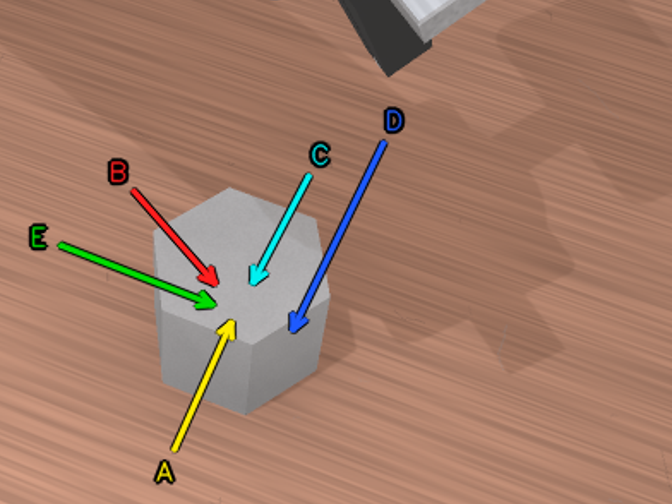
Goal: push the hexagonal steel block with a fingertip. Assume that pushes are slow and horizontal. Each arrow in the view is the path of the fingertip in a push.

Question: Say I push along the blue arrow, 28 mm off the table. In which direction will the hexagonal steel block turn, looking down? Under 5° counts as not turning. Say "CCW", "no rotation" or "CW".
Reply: CW
